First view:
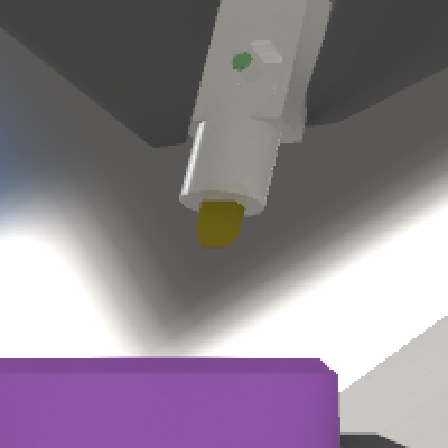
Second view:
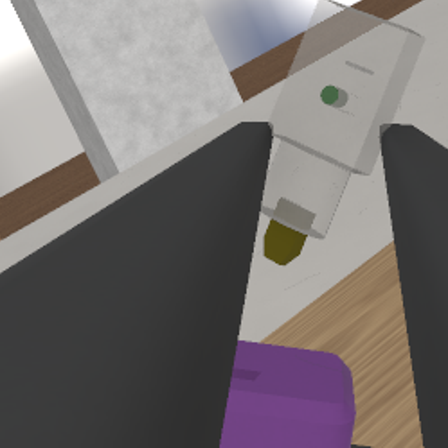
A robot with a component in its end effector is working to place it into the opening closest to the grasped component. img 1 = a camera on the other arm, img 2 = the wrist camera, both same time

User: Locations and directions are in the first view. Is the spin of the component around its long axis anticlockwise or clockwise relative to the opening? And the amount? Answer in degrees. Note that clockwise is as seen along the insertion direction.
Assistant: 31 degrees clockwise
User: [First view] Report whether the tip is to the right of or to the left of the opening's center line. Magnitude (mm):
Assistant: 3 mm right
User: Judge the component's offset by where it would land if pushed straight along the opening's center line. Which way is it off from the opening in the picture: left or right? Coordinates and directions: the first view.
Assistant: Right
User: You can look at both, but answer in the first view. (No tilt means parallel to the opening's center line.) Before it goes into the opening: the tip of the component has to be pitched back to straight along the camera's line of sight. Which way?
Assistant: Away from the lens
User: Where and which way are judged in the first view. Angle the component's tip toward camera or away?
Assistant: away
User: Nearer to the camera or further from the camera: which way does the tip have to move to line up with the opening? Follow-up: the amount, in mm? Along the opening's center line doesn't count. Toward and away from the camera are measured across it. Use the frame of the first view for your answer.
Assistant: 6 mm nearer
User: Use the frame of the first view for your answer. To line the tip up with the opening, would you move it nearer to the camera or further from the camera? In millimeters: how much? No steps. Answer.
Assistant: 6 mm nearer
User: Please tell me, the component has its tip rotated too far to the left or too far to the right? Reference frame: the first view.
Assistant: Too far to the left.
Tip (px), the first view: [210, 246]
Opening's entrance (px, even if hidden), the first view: [190, 361]
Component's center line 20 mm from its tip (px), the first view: [239, 128]
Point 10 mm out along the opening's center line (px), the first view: [189, 292]
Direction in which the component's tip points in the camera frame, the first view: [-0.24, 0.92, -0.32]
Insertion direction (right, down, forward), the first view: [0.00, 0.98, -0.20]
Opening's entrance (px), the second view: [235, 373]
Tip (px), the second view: [273, 260]
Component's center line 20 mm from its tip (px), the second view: [318, 151]
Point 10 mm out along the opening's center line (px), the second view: [244, 315]
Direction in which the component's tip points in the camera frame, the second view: [-0.38, 0.92, -0.04]
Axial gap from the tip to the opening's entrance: 18 mm
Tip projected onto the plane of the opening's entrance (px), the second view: [258, 360]
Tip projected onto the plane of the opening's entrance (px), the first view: [212, 366]
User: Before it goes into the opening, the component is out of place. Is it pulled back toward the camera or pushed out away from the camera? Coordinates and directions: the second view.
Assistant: Pushed out
